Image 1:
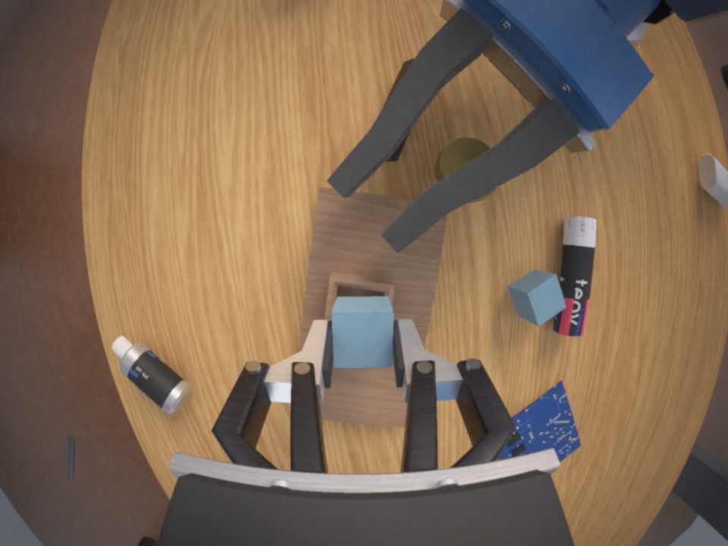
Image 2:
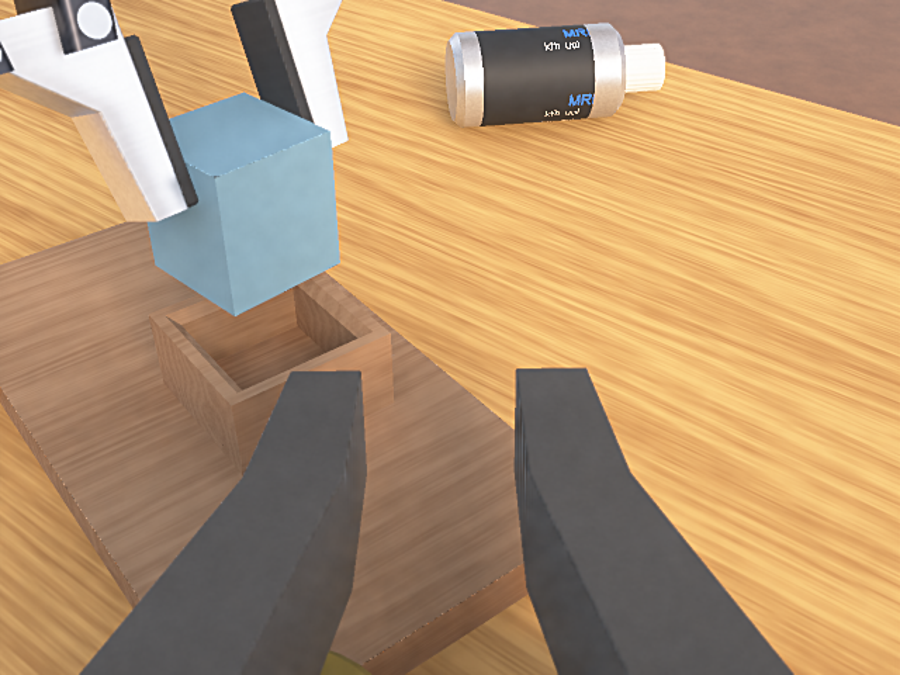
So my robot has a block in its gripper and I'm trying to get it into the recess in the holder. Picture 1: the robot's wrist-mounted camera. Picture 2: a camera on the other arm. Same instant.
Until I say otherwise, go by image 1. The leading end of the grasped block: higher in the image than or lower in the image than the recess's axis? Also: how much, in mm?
lower, 0.3 mm

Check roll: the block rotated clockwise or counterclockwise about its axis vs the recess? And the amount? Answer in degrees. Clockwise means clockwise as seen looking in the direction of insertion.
counterclockwise, 9°

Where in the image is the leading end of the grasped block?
(363,321)

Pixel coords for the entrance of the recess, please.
(357,312)

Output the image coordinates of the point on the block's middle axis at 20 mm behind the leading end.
(362,337)

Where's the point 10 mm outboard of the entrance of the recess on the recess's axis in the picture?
(358,318)

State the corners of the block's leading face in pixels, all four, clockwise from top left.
(337,296), (388,296), (387,343), (338,344)

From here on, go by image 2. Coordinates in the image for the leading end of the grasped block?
(247,264)

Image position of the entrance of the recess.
(267,323)

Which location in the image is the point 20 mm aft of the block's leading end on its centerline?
(233,150)

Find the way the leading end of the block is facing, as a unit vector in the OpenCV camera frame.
[0.00, 0.81, 0.59]

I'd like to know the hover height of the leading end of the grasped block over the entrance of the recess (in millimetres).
12.8 mm

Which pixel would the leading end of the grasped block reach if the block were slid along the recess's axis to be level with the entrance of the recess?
(257,327)

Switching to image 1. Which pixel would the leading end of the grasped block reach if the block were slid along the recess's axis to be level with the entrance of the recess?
(362,313)
